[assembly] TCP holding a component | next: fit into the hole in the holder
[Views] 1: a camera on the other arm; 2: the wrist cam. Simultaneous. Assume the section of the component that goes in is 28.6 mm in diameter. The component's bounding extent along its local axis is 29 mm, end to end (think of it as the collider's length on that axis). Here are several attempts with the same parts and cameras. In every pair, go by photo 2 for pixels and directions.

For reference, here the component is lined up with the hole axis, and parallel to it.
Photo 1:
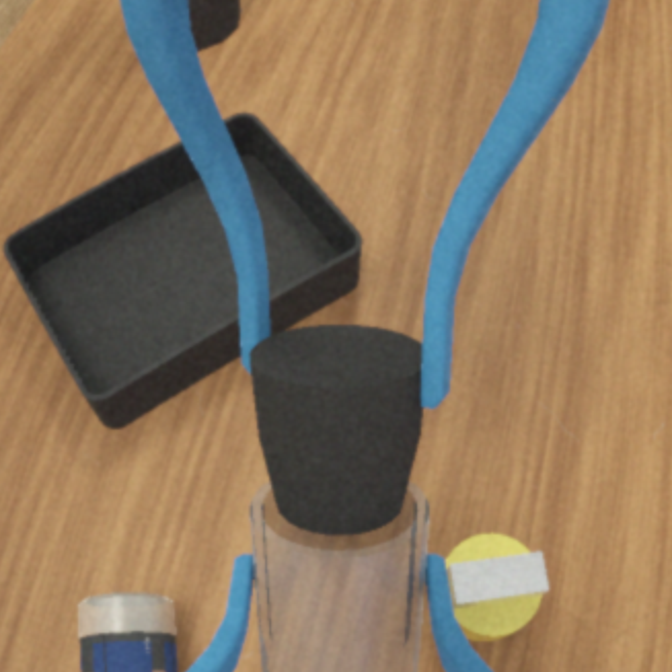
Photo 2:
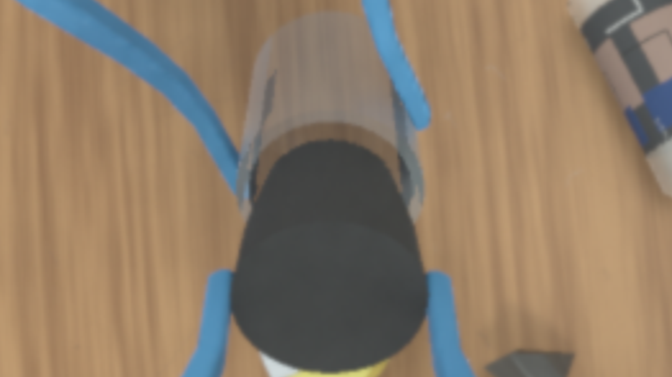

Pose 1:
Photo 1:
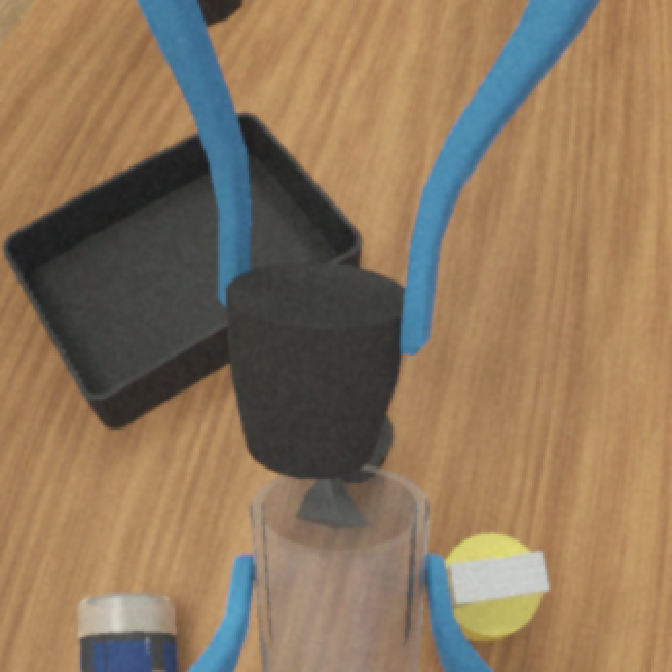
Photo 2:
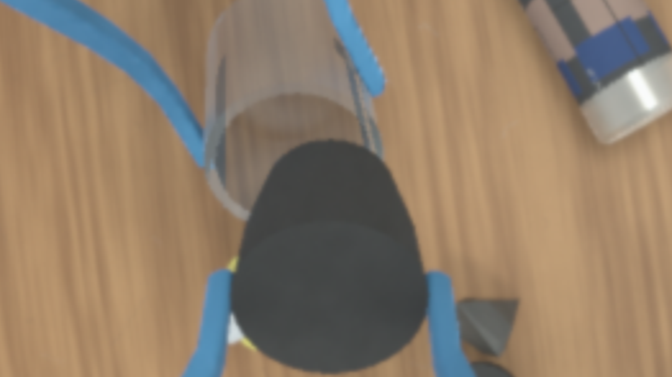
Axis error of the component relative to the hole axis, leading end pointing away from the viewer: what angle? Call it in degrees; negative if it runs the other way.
3

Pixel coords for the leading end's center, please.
[330, 196]

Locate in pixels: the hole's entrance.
[293, 160]

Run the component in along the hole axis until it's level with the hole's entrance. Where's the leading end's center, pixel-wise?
[324, 158]

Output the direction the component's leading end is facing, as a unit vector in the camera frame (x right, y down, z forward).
[0.01, -0.52, 0.85]

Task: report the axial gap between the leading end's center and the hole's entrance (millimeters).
12 mm
